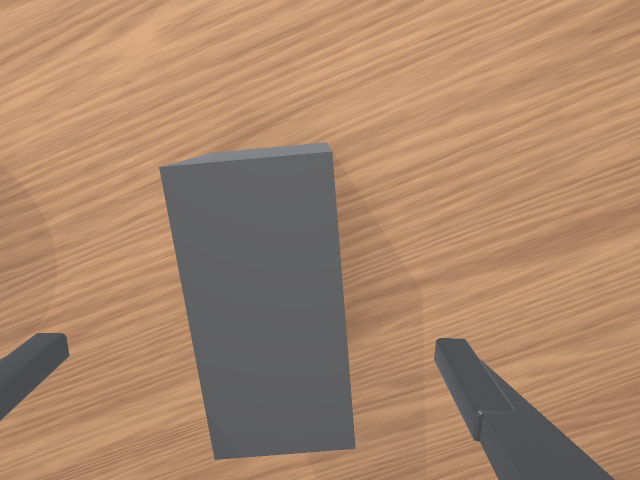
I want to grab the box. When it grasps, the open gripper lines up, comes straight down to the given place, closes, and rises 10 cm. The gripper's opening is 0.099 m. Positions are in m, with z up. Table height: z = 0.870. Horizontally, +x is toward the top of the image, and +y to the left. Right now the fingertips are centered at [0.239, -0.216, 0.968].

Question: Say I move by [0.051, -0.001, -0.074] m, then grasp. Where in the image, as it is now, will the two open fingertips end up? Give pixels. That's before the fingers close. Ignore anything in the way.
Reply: [154, 139] and [395, 144]

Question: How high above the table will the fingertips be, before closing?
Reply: 0.024 m

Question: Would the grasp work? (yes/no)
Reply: no
